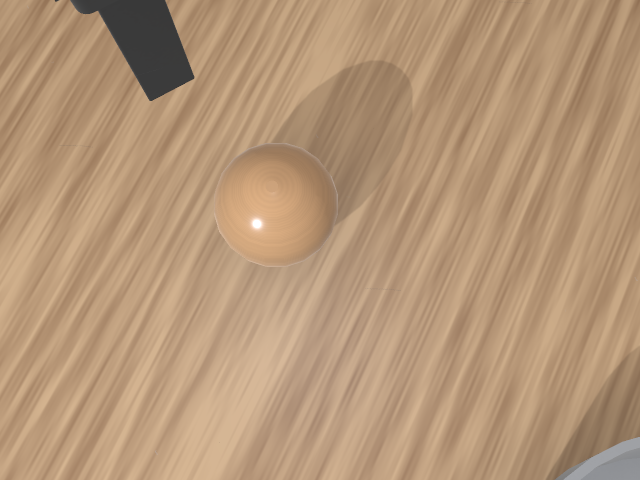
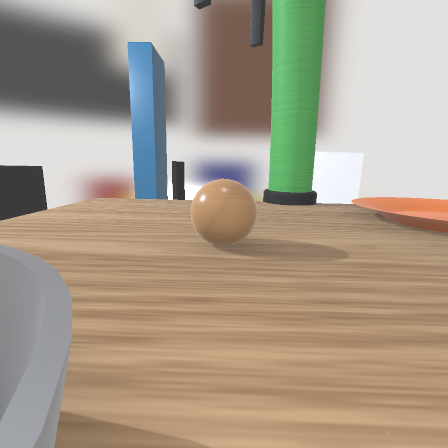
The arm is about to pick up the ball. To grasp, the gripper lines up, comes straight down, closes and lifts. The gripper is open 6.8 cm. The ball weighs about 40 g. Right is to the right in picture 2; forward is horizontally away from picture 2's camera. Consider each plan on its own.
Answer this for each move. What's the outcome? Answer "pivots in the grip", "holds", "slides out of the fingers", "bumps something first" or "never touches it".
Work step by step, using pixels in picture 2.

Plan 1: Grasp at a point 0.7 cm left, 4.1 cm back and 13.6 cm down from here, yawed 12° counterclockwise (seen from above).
Open fingertips: (197, 214) and (236, 202)
Their height above the table: 2.9 cm
Way in: clear.
The fingers overlap it by 2.1 cm from their tips.
Width at the pads: 4.8 cm
Once gripped, the pads press on it about 10° from head-on.
Weight: about 40 g
Center of mass: (223, 212), 0.1 cm horizontally from the middle of where it's gripped
The pads can hold that.
Answer: holds

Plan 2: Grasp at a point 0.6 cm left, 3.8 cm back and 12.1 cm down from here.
Open fingertips: (189, 190) and (245, 185)
Their height above the table: 4.4 cm
Way in: clear.
The fingers overlap it by 0.7 cm from their tips.
They meet a corner or a slope.
That's too steep for friction to hold.
Answer: slides out of the fingers

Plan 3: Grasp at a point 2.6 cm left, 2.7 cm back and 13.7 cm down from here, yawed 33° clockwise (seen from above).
Open fingertips: (152, 207) and (236, 204)
Their height above the table: 2.8 cm
Way in: a finger hits the ball at (239, 194).
Answer: bumps something first
